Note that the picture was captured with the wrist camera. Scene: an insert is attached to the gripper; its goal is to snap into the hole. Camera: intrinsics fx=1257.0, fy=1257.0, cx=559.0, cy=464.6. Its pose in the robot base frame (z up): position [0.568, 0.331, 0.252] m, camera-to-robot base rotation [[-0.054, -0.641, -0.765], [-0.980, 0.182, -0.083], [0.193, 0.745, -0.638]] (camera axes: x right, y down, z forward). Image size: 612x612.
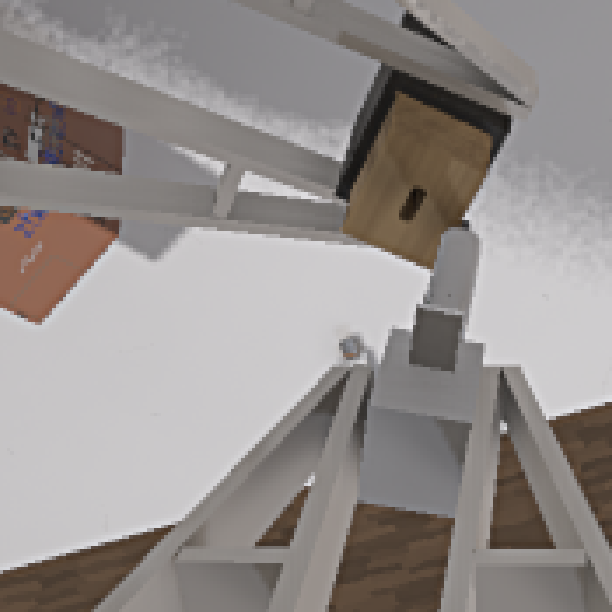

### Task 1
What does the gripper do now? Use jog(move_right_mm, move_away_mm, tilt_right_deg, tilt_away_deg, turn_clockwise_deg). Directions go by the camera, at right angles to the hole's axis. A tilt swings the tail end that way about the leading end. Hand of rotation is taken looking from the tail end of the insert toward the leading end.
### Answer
jog(-5.9, -2.5, 2, 11, 17)
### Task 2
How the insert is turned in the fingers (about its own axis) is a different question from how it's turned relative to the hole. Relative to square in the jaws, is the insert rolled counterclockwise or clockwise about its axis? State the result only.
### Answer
clockwise
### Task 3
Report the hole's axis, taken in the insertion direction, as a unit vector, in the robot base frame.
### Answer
[-0.10, -0.21, -0.97]
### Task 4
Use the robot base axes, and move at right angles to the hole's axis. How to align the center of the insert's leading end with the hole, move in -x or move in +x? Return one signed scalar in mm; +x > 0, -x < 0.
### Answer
4
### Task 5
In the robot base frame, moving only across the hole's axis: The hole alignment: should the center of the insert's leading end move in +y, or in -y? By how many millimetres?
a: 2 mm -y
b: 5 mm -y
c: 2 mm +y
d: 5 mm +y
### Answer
d
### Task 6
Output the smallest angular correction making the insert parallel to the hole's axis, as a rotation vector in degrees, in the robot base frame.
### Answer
[0, -11, 2]
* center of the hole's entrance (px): x=412, y=204
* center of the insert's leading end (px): x=463, y=237
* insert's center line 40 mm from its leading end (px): x=418, y=439
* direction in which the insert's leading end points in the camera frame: [0.03, -0.55, 0.83]
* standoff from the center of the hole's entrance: 0 mm
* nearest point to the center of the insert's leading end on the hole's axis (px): x=411, y=207
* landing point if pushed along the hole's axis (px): x=464, y=234
